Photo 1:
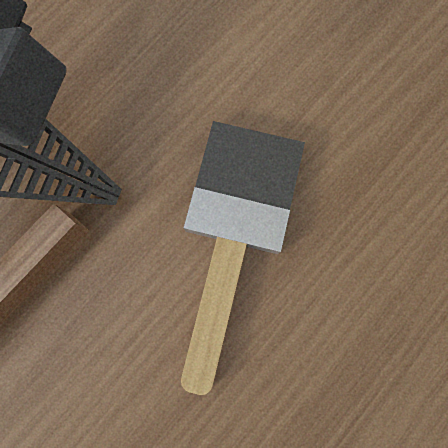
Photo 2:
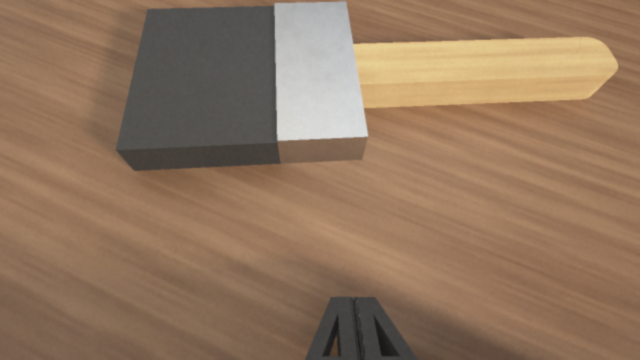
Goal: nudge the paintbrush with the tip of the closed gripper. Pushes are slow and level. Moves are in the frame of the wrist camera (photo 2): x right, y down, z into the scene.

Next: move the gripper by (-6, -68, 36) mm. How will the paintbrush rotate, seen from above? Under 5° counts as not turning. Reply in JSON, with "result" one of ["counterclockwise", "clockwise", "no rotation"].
{"result": "no rotation"}

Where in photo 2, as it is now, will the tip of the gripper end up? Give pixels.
(326, 67)

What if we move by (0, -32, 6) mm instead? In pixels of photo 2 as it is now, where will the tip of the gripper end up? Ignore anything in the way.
(350, 172)

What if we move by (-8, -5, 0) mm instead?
(318, 285)
